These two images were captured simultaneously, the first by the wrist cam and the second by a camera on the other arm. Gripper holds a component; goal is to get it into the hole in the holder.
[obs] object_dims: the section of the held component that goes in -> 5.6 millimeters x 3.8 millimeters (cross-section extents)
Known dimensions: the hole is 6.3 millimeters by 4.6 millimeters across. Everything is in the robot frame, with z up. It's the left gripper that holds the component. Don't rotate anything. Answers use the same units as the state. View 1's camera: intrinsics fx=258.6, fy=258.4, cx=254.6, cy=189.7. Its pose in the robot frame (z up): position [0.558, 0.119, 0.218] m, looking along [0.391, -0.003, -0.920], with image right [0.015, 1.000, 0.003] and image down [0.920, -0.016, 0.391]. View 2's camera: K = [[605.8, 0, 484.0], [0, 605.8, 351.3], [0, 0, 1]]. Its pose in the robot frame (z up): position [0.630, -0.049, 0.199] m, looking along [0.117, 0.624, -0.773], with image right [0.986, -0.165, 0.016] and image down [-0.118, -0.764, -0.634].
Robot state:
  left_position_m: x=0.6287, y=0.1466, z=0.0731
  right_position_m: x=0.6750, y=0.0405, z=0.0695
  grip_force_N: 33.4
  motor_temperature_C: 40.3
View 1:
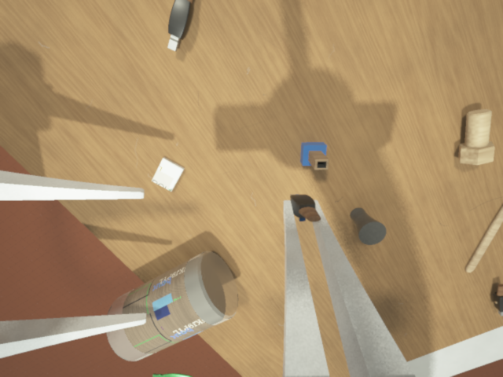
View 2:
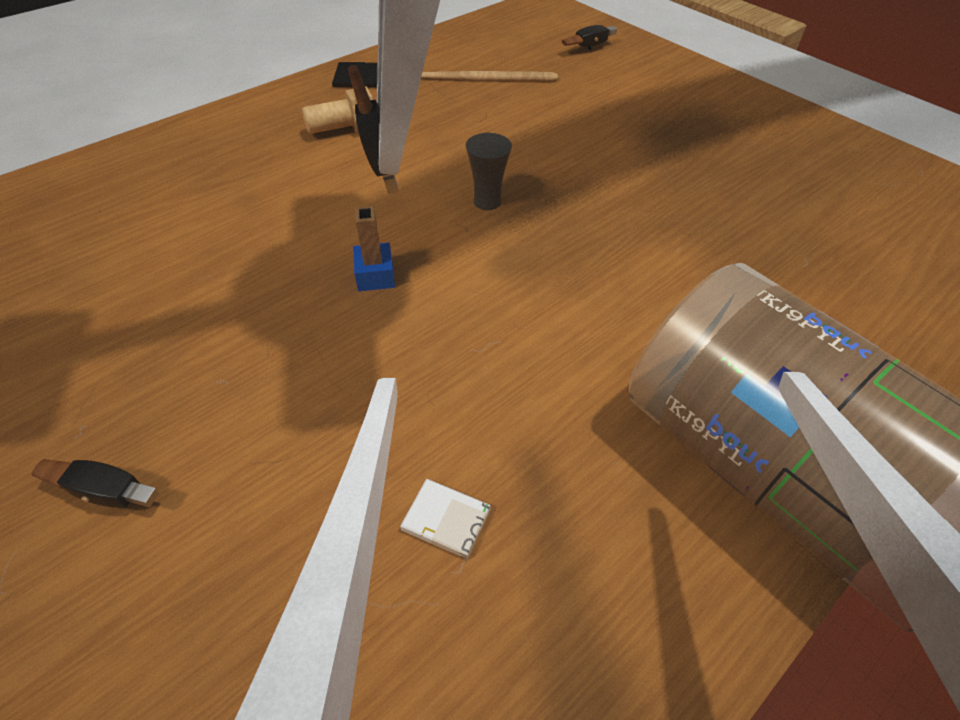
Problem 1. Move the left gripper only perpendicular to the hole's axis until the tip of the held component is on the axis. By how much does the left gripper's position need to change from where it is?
x=-0.0132, y=0.0240, z=0.0000
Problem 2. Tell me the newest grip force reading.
33.4 N
